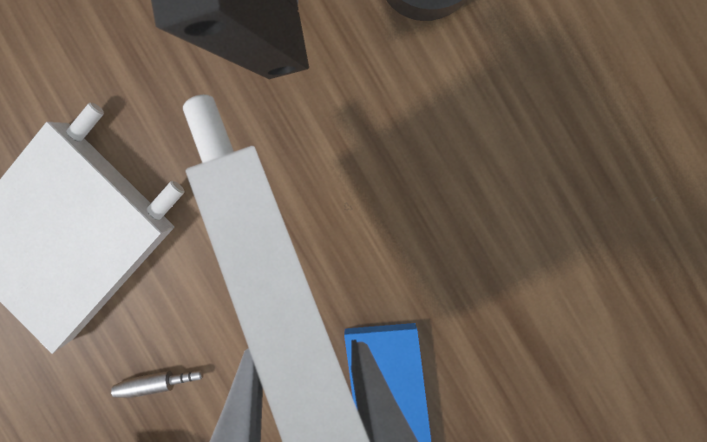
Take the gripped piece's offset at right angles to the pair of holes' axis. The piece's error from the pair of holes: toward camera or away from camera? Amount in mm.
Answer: Away from camera, 13 mm.
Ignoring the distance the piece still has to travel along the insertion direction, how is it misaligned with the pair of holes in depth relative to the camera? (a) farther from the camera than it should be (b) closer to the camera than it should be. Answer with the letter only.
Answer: a
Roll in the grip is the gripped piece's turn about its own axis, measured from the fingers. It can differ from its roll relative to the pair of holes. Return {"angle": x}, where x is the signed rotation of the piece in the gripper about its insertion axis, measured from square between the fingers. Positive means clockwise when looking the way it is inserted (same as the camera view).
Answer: {"angle": 6}
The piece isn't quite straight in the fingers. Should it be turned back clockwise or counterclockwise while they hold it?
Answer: It should be turned back counterclockwise, 6 degrees.
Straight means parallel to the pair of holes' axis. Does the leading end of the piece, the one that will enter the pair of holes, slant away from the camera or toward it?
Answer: away
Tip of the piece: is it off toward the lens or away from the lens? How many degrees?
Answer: Away from the lens, 11°
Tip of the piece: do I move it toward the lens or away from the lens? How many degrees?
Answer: Toward the lens, 11°
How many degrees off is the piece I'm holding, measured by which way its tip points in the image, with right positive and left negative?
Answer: -10°
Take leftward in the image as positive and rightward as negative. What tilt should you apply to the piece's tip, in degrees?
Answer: -10°
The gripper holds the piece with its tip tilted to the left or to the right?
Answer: The tip is tilted to the left.
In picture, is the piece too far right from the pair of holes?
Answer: No
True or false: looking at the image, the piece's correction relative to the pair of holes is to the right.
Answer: True
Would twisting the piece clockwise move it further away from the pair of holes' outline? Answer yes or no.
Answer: Yes
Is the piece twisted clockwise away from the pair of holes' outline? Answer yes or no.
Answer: Yes
